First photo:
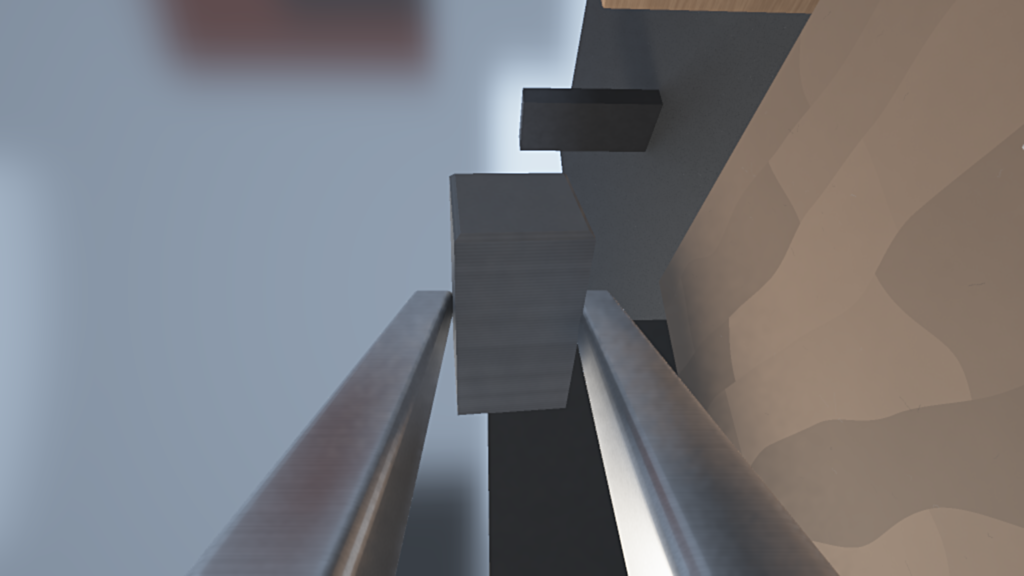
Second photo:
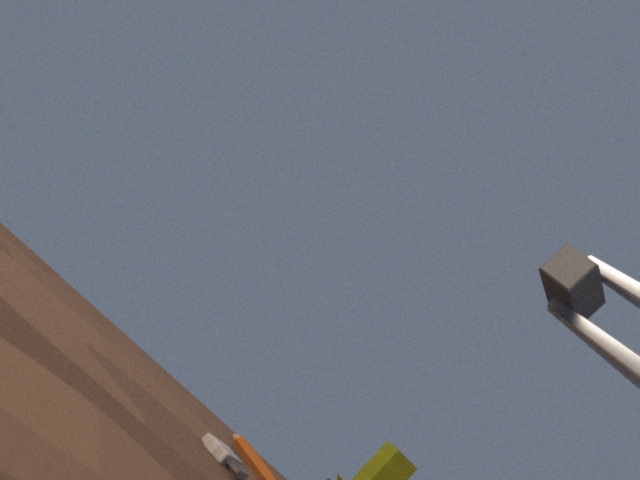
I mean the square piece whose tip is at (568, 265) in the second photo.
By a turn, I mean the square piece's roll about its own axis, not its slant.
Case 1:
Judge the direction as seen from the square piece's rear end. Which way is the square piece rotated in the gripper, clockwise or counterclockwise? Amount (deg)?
counterclockwise, 7 degrees

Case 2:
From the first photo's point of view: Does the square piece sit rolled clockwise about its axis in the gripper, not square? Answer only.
no

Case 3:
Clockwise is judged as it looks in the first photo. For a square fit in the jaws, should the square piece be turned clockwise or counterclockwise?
clockwise
